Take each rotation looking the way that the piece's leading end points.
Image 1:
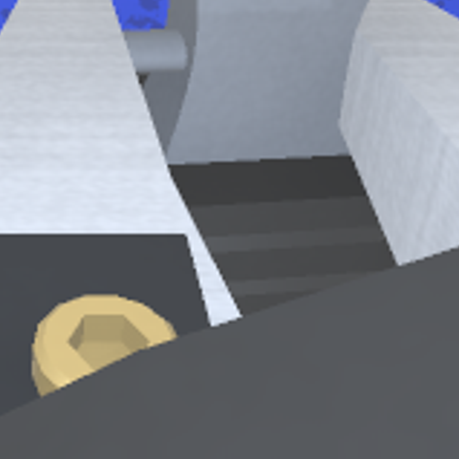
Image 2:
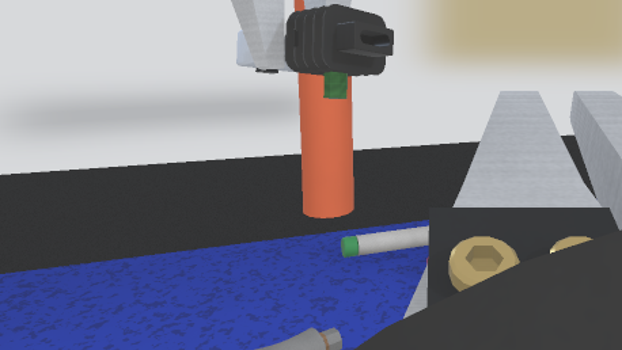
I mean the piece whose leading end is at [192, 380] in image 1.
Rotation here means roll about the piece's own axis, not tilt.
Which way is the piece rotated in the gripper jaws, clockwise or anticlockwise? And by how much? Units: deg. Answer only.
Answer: Anticlockwise, 8°
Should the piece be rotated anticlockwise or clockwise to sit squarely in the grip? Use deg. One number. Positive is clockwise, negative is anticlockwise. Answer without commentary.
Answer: 8
